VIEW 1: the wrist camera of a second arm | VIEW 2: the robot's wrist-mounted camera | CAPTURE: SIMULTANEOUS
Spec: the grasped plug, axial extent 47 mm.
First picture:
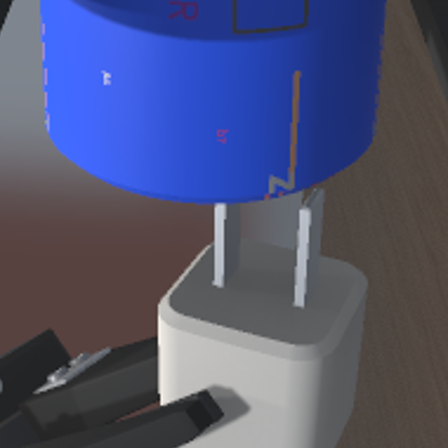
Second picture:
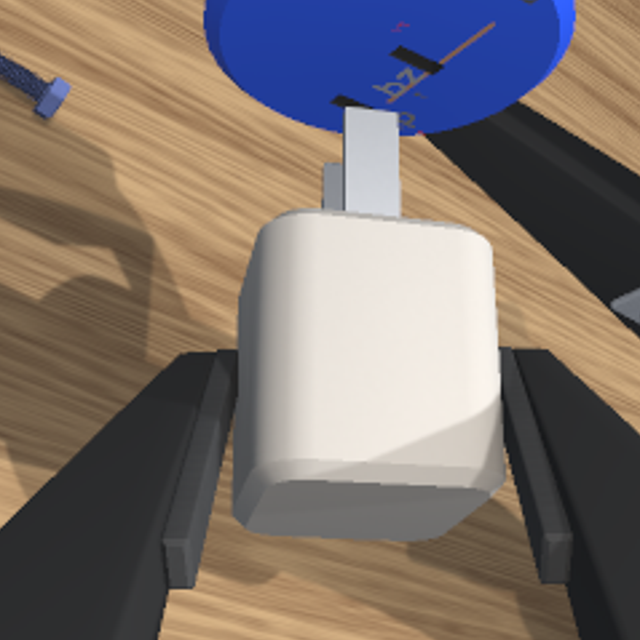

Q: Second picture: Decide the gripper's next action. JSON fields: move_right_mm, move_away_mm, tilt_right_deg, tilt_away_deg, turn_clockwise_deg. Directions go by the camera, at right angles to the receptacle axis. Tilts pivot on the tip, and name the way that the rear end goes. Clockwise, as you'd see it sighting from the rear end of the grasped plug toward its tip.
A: {"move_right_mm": 3.5, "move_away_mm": 0.8, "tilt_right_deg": 0, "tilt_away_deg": 0, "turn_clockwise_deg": 24}
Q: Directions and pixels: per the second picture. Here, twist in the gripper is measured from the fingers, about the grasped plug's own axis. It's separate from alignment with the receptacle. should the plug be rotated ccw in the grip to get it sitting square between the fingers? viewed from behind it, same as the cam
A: yes
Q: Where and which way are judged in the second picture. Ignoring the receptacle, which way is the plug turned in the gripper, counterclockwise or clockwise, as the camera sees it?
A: It's turned clockwise in the gripper.
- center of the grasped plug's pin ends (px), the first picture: (270, 188)
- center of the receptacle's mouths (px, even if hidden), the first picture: (262, 143)
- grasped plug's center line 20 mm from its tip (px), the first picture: (265, 299)
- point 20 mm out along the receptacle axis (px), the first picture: (257, 264)
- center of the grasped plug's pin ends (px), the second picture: (358, 139)
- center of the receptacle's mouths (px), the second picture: (385, 84)
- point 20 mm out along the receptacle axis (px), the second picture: (388, 219)
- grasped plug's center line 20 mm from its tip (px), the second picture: (359, 283)
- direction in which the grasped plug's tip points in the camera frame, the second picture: [-0.03, -0.92, 0.39]
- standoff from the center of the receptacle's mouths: 9 mm
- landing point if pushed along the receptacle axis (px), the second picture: (358, 81)
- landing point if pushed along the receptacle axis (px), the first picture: (272, 132)
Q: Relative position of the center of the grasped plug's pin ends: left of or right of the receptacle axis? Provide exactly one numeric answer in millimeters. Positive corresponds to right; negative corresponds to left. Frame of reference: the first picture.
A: 1
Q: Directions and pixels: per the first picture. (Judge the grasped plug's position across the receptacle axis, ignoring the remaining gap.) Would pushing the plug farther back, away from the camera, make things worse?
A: Yes
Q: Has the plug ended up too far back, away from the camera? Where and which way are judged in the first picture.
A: Yes
